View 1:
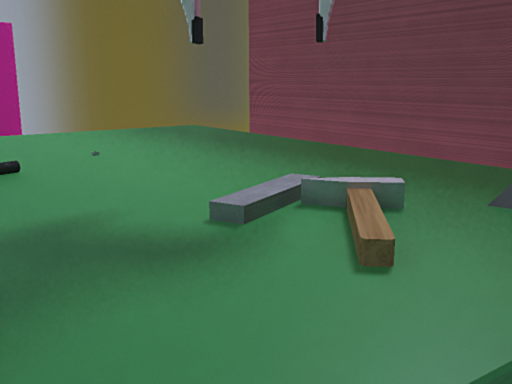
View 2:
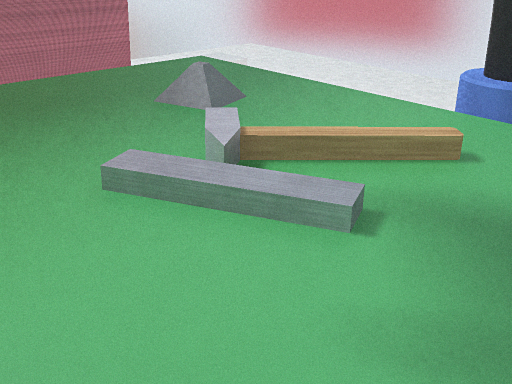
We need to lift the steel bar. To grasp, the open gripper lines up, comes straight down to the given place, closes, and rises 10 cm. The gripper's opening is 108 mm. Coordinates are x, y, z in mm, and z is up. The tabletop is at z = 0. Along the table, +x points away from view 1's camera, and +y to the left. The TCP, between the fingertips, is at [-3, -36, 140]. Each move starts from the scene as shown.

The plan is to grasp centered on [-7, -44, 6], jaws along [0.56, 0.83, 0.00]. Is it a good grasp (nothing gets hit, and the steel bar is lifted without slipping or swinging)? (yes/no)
no

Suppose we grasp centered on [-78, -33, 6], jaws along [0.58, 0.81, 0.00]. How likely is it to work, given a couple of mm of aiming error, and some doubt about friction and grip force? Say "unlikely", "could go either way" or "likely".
likely

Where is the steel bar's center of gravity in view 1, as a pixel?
[271, 195]

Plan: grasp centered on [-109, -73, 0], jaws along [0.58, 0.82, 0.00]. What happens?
A finger hits the hammer on the way in.

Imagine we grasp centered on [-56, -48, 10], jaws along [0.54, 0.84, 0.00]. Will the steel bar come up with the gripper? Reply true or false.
true
